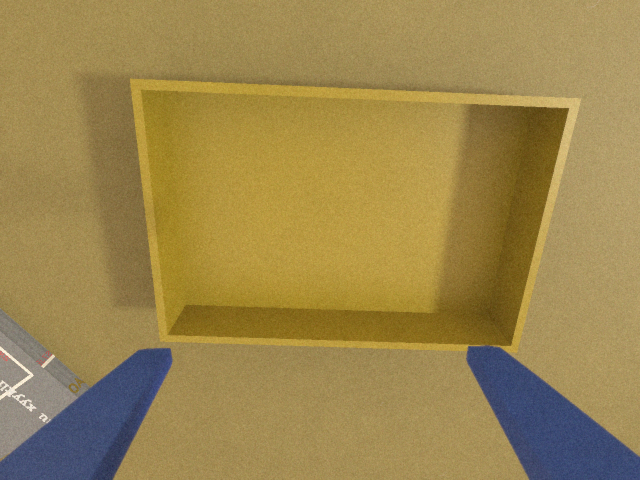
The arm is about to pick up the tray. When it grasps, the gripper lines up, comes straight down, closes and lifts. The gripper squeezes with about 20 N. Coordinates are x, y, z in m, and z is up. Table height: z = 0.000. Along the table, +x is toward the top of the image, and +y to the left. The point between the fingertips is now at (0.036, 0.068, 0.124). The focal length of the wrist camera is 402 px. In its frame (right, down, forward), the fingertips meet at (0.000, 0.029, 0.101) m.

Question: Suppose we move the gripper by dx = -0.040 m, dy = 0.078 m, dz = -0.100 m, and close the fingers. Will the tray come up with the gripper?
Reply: Yes.

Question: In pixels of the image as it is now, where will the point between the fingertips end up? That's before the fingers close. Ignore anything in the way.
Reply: (168, 300)

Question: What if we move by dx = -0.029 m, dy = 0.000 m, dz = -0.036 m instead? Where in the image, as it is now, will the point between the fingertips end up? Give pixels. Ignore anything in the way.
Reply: (319, 361)

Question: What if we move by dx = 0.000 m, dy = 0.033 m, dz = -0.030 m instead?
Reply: (215, 297)
